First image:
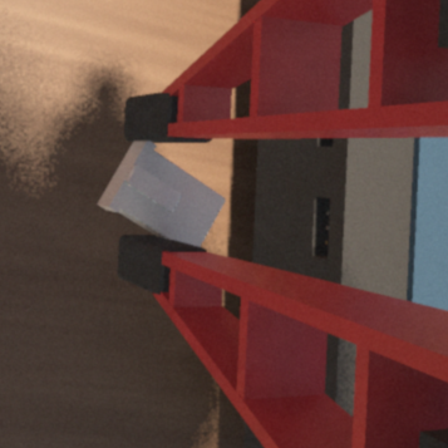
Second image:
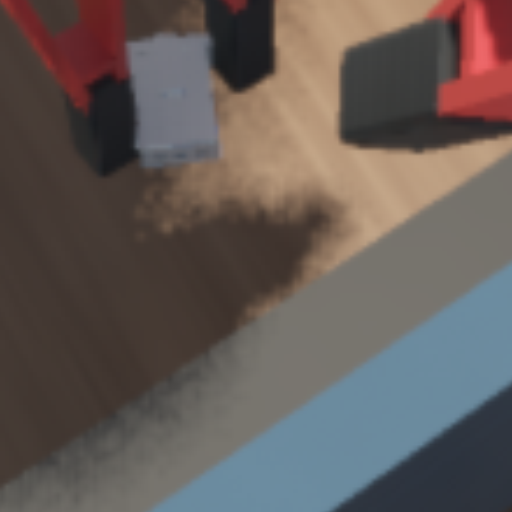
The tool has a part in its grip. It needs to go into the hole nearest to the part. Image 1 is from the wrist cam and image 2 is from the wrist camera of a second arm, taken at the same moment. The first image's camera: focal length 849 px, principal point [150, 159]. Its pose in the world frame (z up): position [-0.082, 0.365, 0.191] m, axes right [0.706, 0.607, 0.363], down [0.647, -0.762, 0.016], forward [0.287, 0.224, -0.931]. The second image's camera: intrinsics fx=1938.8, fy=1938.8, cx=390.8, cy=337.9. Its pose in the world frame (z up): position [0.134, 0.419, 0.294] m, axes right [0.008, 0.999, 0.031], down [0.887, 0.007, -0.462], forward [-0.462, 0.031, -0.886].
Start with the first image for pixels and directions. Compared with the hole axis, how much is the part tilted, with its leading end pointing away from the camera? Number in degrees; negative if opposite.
4
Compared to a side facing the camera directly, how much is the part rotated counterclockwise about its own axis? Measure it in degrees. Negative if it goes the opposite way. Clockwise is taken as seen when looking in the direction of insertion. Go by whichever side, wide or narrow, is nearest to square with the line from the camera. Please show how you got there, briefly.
Across its leading end, its midline runs from [188, 254] to [220, 197]
Square to the camera, that would run from [186, 253] to [222, 198]
So it's rolled about 9° counterclockwise
Answer: 9
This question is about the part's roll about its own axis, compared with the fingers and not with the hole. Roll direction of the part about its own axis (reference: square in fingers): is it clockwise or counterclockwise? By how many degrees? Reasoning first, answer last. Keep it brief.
Across its leading end, its midline runs from [188, 254] to [220, 197]
Square in the fingers, that would run from [189, 254] to [220, 197]
So it's rolled about 0°
Answer: 0°
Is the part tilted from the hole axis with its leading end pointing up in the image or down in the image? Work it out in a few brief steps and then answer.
Leading end at [204, 226]
10 mm back along its center line: [162, 198]
If it were straight, that would be at [153, 225]
The difference has a component of 27.0 px up in the image
At about 5.61 px/mm, that's 27.0 / 5.61 = 4.8 mm
Its tail end leans asin(4.8 / 10) = 29° that way, so its leading end points down in the image
Answer: down
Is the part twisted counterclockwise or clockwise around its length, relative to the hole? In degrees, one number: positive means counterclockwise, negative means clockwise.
0
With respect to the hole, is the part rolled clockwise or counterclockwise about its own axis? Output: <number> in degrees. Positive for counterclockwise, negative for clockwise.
0
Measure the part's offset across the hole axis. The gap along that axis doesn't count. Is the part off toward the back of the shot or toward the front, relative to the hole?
Toward the front
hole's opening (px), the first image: [321, 227]
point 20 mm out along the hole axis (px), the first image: [232, 226]
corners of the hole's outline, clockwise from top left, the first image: [314, 196], [330, 198], [327, 259], [312, 256]
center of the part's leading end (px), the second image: [180, 155]
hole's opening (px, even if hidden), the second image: [297, 318]
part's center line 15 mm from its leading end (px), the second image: [169, 71]
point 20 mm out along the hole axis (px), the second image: [217, 225]
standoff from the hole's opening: 29.4 mm
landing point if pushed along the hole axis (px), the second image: [299, 293]
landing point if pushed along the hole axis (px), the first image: [341, 228]
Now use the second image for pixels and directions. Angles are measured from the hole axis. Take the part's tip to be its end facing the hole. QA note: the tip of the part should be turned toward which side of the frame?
Right
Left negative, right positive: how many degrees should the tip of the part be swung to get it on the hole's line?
28°
